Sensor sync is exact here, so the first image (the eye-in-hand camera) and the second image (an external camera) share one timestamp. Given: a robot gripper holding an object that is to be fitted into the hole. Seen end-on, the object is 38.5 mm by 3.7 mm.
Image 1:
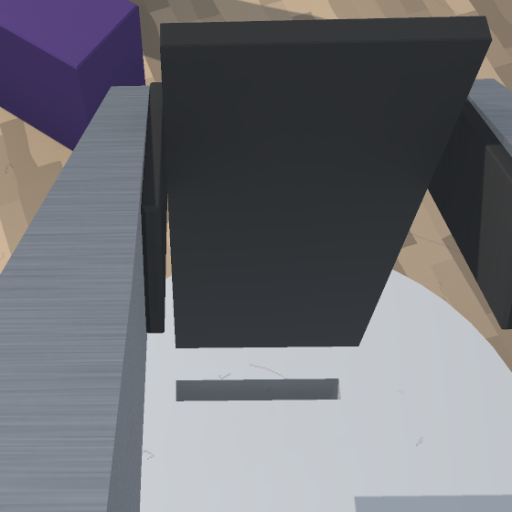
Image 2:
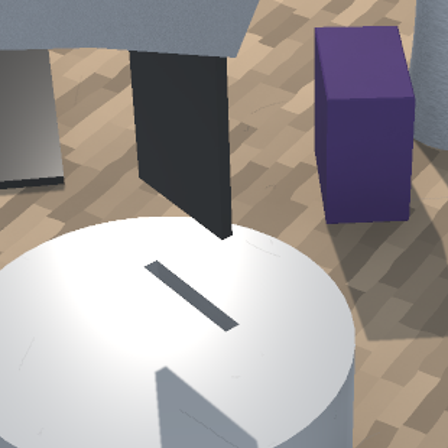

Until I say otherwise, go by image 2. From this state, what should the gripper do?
It's lined up and straight, so push it straight in.
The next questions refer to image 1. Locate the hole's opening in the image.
(257, 389)
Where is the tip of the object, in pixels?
(266, 339)
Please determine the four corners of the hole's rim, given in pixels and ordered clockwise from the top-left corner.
(175, 380), (338, 378), (341, 399), (176, 401)
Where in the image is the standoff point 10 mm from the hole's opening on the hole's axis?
(260, 376)
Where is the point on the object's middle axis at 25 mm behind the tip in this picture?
(275, 290)
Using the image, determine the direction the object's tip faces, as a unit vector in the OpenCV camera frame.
[0.04, 0.54, 0.84]
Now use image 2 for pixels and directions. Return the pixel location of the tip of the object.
(185, 206)
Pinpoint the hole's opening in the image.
(190, 295)
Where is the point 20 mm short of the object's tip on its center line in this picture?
(181, 149)
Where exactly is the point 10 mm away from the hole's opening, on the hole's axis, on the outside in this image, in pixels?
(189, 269)
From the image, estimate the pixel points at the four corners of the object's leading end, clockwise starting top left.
(139, 178), (149, 173), (232, 235), (222, 241)
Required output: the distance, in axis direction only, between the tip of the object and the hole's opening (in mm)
34
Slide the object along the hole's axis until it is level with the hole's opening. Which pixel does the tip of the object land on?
(190, 295)
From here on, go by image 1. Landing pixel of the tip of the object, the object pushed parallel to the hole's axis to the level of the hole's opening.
(257, 389)
